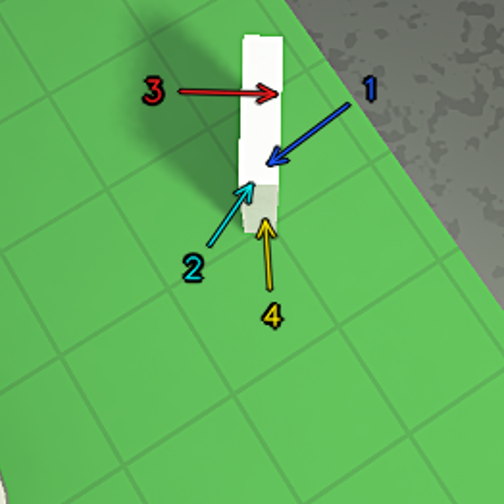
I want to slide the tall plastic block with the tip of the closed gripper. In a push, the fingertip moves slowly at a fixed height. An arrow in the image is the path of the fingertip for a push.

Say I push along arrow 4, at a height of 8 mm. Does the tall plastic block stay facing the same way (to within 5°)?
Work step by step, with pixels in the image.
The push goes from (269, 289) to (265, 221).
In the image, it goes mostly up.
The center of mass is at (261, 145). Projected to the push's height, it's at (261, 167).
The push's line passes through the center of mass.
Pushing up, through the center of mass, slides it with almost no turn.
Answer: Yes
